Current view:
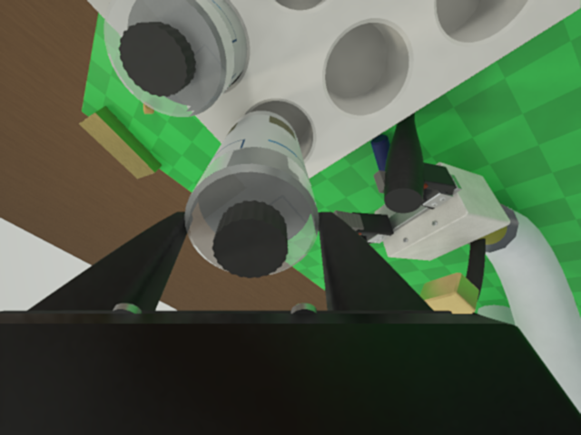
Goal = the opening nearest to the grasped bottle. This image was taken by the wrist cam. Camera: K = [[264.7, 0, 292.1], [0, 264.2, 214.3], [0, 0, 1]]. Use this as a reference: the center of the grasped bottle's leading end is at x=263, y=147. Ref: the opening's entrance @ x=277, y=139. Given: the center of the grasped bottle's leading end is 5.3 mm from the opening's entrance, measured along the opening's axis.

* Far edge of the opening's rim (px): x=271, y=170
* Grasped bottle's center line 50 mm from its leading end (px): x=260, y=173
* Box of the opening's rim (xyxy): [241, 101, 313, 171]
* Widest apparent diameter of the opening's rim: 73 px
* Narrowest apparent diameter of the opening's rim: 69 px
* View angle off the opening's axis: 22°
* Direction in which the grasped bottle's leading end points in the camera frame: [-0.06, -0.51, 0.86]
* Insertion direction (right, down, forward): [0.00, -0.61, 0.79]
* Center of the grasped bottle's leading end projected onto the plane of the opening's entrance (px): x=263, y=144
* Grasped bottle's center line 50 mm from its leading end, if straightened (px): x=255, y=183
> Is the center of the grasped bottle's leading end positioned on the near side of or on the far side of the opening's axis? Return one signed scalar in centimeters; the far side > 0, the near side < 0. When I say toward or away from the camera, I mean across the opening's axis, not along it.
0.56
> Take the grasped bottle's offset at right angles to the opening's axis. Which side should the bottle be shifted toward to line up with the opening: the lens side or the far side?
the lens side
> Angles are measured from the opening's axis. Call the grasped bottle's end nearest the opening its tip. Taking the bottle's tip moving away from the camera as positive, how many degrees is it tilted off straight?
7°
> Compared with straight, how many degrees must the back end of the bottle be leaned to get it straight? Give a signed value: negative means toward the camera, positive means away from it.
+7°
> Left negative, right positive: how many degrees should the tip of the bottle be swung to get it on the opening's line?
2°
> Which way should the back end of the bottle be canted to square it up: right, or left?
It should be canted left.
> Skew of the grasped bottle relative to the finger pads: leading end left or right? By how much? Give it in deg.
Left, 3°
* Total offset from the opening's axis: 1.06 cm
